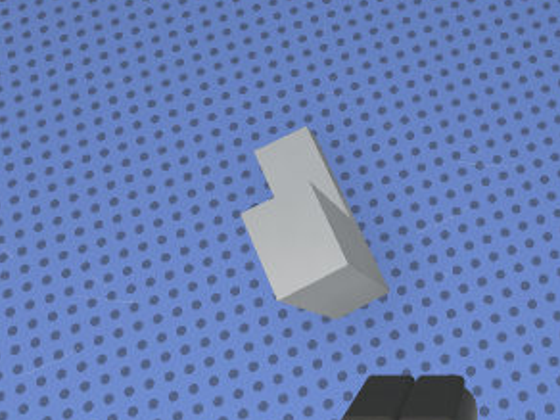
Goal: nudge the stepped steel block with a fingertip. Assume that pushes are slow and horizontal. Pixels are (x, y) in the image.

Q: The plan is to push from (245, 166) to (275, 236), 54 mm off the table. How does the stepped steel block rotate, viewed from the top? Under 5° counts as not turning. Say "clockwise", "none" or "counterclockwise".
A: counterclockwise
